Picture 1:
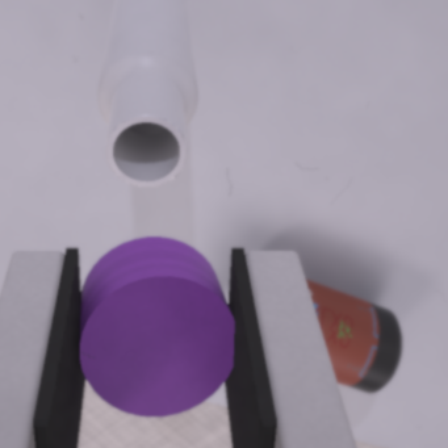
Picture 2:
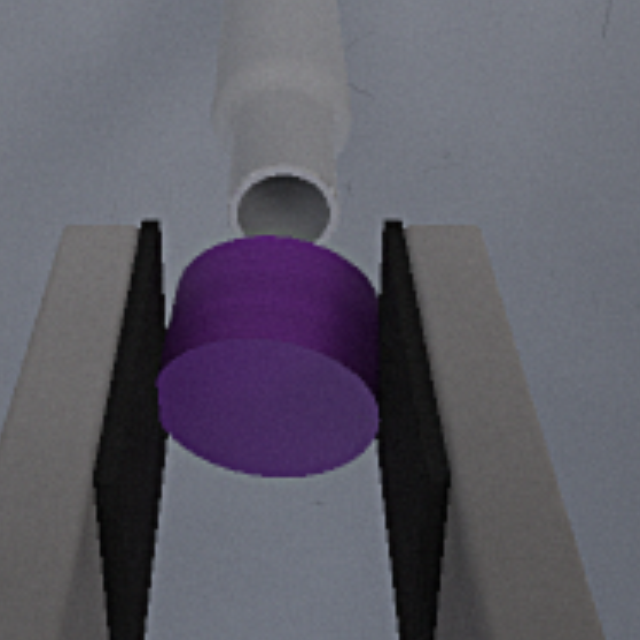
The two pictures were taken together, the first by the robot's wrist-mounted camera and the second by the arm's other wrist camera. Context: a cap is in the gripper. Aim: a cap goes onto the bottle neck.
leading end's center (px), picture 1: (150, 300)
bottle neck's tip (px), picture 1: (146, 152)
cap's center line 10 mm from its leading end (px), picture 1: (158, 342)
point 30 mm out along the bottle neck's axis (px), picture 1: (143, 264)
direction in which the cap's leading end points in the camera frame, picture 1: [-0.10, -0.24, 0.97]
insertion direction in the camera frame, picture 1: [0.00, -0.41, 0.91]
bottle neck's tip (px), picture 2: (283, 214)
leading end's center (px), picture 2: (277, 305)
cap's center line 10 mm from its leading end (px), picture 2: (266, 399)
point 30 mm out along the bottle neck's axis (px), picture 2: (286, 404)
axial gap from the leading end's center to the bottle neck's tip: 26.5 mm
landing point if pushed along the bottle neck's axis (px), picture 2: (276, 152)
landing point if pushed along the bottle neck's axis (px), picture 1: (151, 197)
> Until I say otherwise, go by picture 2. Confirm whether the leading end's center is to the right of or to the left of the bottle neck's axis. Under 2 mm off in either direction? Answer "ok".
ok
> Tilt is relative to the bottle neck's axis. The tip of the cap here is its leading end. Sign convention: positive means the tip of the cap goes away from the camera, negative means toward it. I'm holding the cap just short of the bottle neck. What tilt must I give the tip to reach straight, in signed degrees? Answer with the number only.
10
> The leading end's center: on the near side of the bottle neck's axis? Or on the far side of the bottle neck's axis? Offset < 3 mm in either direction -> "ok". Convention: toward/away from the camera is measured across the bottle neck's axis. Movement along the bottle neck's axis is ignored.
near side
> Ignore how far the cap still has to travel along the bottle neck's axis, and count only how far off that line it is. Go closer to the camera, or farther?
Farther.
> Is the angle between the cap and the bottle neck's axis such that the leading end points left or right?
right
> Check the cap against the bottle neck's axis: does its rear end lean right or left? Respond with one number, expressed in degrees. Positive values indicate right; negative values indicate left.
-6
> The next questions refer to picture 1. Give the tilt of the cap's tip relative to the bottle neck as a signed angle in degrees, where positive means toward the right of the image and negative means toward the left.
-6°
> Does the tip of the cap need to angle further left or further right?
Further right
